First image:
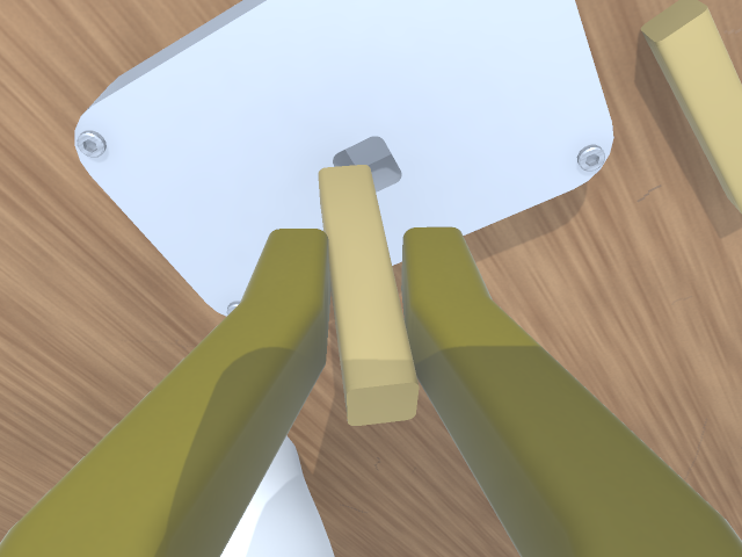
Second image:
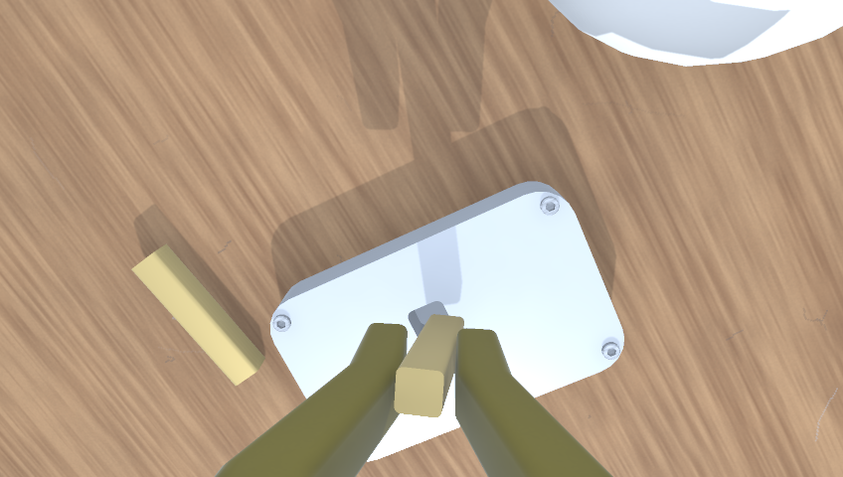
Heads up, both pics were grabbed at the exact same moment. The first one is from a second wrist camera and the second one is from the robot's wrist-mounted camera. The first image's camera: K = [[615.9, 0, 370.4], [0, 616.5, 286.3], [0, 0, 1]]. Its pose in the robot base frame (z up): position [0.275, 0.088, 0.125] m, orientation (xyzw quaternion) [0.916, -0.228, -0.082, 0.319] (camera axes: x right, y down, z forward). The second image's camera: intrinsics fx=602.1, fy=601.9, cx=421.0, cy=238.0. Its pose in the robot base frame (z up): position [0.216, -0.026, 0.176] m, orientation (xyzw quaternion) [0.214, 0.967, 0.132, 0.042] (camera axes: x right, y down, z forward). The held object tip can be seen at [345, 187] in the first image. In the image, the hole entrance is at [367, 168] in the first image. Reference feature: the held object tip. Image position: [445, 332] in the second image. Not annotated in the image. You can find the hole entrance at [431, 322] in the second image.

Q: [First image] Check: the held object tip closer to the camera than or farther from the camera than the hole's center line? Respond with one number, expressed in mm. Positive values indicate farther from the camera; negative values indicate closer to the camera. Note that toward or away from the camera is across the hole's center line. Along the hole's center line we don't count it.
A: 1

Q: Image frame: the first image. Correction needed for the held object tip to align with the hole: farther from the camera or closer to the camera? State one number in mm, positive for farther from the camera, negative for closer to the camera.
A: -1

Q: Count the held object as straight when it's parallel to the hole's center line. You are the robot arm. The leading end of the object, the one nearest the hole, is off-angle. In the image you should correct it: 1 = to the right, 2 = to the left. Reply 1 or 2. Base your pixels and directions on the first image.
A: 1

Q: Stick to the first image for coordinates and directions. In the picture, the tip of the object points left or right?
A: left

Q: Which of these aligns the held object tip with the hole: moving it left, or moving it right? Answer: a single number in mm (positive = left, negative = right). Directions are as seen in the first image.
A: -4

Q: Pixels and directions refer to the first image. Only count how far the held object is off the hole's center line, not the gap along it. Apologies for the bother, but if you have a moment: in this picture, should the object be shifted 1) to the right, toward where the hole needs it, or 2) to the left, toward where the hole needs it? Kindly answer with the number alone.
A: 1

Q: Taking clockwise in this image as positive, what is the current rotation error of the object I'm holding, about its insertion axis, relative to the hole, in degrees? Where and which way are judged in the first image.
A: +28°

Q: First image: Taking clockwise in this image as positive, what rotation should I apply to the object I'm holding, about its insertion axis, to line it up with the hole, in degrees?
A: -28°

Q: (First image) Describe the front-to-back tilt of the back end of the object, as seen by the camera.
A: Leaning away from the camera

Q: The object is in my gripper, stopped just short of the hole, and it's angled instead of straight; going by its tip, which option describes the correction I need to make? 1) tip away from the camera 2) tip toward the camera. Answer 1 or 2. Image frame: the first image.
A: 1
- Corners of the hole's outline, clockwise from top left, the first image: [328, 157], [379, 132], [405, 178], [356, 201]
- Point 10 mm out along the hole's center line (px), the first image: [367, 194]
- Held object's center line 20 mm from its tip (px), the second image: [436, 353]
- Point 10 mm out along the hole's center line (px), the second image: [430, 337]
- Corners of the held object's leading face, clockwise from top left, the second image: [429, 313], [464, 317], [462, 351], [427, 347]
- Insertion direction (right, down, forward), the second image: [0.02, -0.27, 0.96]
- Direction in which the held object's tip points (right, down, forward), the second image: [0.15, -0.10, 0.98]
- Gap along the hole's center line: 7 mm
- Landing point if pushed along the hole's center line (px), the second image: [445, 322]
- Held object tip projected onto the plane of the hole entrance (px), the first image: [346, 169]

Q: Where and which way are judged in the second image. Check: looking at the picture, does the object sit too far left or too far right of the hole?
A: Too far right
